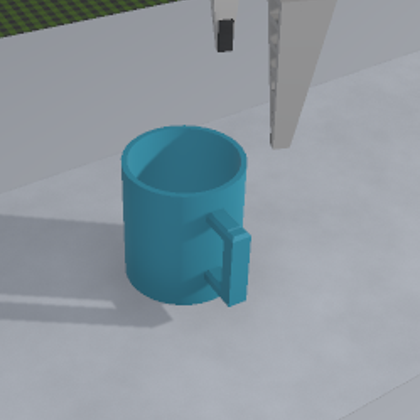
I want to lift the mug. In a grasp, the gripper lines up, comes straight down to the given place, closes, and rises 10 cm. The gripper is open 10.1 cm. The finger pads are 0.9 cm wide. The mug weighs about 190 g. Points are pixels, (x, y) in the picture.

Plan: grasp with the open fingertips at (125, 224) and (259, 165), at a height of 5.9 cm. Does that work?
Yes
